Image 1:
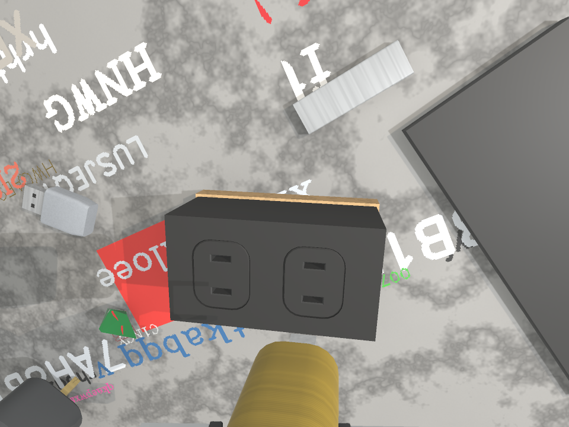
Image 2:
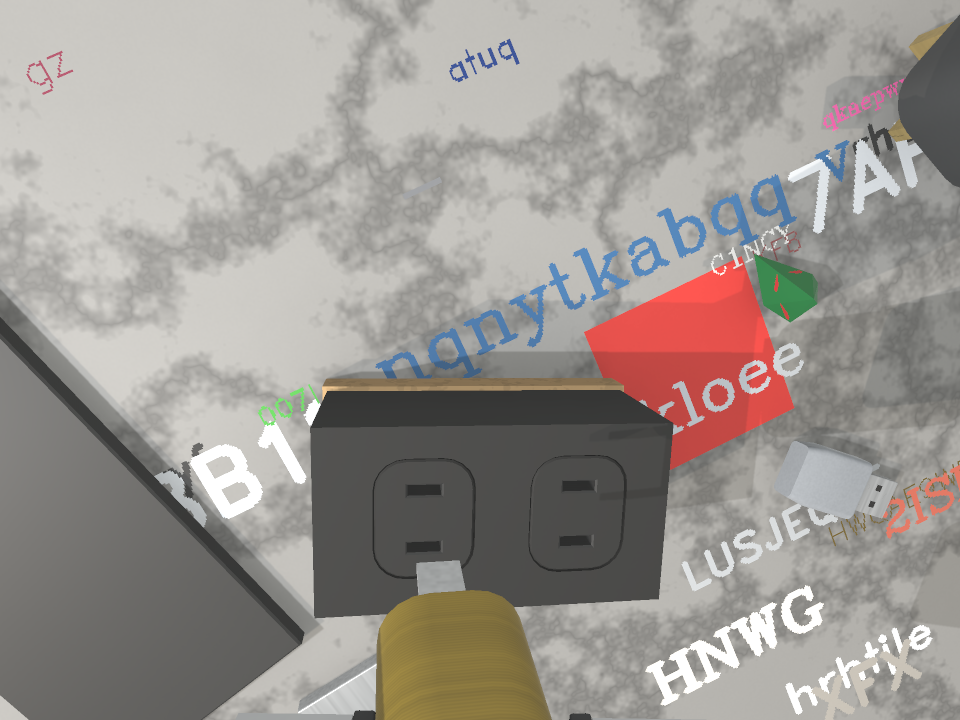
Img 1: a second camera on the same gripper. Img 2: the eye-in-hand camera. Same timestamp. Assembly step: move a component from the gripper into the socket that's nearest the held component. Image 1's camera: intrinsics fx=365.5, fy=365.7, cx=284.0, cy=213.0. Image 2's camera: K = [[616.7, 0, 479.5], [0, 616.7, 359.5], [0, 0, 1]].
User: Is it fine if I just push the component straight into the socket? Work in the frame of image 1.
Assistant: Not yet. Tilt the component's back end 5° farther from the camera, pivoting on its tip. Move the component 3.8 mm closer to the camera. Then guide it straight in.
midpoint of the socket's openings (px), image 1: (313, 283)
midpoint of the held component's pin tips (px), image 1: (302, 360)
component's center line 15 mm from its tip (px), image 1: (296, 399)
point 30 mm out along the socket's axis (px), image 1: (306, 331)
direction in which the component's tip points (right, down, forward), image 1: [0.15, -0.16, 0.98]
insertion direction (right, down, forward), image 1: [0.14, -0.24, 0.96]
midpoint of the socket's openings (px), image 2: (424, 519)
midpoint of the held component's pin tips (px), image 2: (437, 601)
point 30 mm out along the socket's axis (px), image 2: (433, 598)
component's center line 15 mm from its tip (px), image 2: (447, 677)
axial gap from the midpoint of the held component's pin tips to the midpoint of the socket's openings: 37.2 mm
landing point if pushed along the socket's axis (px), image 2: (424, 502)
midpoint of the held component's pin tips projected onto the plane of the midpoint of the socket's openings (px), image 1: (312, 293)
